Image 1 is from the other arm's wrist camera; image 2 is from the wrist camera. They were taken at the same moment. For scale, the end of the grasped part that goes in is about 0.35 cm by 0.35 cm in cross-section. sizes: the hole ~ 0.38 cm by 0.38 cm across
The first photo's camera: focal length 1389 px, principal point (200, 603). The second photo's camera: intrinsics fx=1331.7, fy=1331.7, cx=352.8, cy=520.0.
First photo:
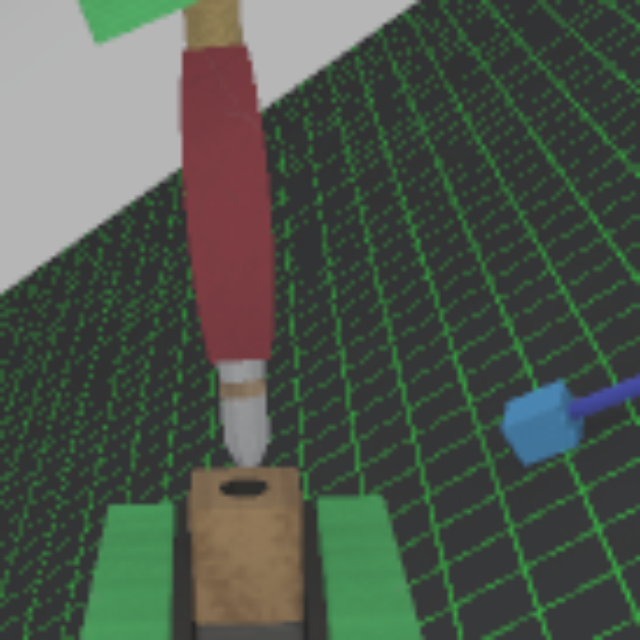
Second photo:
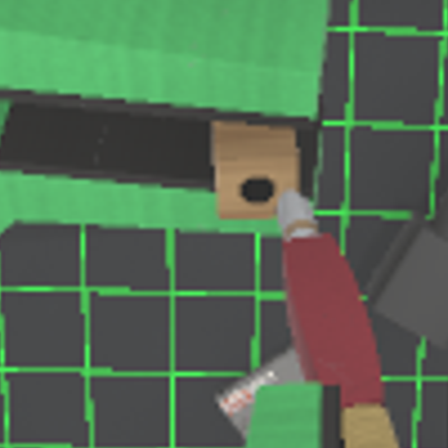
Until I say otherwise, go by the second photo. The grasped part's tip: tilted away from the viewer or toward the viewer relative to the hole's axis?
Away
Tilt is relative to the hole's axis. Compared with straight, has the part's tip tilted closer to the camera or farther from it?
Farther from the camera.
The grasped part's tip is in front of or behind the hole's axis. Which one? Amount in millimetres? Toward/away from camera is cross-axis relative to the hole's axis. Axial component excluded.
Behind, 1 mm
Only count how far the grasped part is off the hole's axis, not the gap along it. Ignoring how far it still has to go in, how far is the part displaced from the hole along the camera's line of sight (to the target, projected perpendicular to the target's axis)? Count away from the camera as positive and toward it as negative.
+1 mm
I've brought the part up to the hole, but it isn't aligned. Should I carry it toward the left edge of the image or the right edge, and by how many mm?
The left edge, 3 mm
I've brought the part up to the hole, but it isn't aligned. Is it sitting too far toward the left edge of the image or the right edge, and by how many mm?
The right edge, 3 mm
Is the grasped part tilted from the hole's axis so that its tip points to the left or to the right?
Left
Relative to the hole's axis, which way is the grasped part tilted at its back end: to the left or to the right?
Right
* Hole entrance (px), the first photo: (244, 487)
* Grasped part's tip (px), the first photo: (248, 464)
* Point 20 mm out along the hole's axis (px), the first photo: (236, 225)
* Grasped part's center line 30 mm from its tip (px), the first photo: (215, 60)
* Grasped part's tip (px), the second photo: (288, 195)
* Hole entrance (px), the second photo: (257, 189)
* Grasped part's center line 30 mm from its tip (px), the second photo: (355, 412)
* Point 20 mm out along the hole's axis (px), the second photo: (274, 337)
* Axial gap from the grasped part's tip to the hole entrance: 1 mm
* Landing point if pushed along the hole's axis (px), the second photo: (288, 191)
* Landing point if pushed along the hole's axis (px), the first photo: (249, 472)
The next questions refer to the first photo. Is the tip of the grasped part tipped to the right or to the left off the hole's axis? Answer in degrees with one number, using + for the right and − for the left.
3
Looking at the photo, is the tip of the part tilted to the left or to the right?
To the right.
